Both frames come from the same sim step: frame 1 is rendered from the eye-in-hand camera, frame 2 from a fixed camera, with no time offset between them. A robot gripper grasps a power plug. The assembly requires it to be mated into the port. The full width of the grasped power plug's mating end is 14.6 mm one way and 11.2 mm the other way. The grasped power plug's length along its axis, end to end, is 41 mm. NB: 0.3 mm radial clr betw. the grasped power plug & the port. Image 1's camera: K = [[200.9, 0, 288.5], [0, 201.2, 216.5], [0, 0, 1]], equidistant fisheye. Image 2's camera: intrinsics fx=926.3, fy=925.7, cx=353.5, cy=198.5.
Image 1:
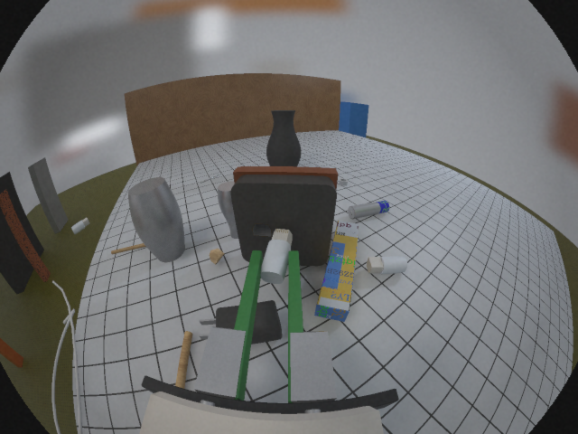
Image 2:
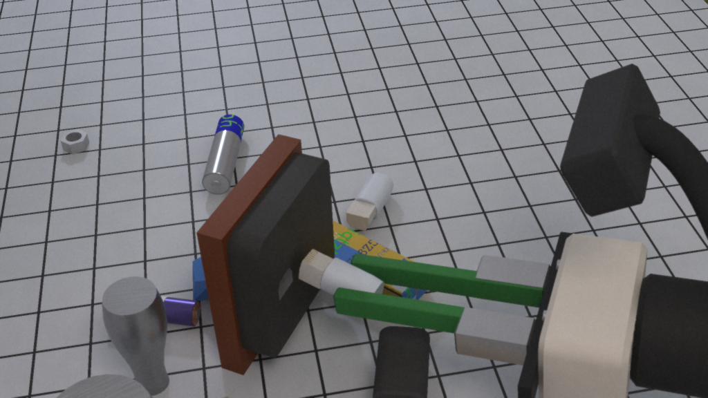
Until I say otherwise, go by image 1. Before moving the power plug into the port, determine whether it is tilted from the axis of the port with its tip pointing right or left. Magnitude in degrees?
right, 3.5°

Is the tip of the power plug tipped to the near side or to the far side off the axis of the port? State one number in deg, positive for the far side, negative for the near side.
-9.4

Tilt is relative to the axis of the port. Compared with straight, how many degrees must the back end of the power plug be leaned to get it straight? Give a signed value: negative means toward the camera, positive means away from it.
-9.4°
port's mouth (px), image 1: (261, 230)
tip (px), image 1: (283, 234)
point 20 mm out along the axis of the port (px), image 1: (257, 246)
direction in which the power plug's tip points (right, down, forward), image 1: [0.16, -0.65, 0.74]
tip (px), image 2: (306, 262)
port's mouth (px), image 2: (285, 282)
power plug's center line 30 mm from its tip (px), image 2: (357, 287)
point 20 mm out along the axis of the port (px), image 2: (321, 293)
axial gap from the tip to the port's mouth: 0.0032 m
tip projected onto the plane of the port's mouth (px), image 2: (300, 260)
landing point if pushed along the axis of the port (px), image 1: (283, 231)

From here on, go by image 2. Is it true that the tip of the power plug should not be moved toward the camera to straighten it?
Yes
